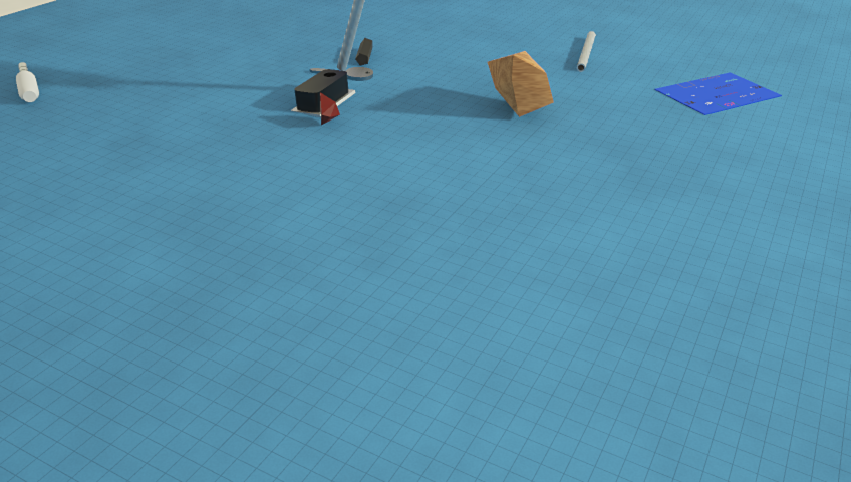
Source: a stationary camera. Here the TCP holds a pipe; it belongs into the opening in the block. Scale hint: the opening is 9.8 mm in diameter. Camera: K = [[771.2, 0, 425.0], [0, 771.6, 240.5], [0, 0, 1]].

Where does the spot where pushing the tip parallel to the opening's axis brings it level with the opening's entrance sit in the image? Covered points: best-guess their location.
(342, 74)

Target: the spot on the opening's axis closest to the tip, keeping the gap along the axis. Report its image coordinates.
(329, 68)

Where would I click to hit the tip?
(341, 67)

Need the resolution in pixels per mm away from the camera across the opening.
0.4

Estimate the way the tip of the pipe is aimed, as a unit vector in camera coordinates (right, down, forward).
[-0.29, 0.62, 0.73]

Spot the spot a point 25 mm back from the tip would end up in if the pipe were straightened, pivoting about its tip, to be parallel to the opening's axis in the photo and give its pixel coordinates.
(338, 34)

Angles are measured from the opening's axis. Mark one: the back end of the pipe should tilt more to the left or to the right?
left

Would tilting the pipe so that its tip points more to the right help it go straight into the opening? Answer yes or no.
yes

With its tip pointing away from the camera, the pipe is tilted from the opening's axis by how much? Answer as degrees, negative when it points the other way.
20

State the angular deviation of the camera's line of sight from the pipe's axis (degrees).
53

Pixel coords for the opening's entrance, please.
(330, 74)

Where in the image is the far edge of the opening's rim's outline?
(329, 72)
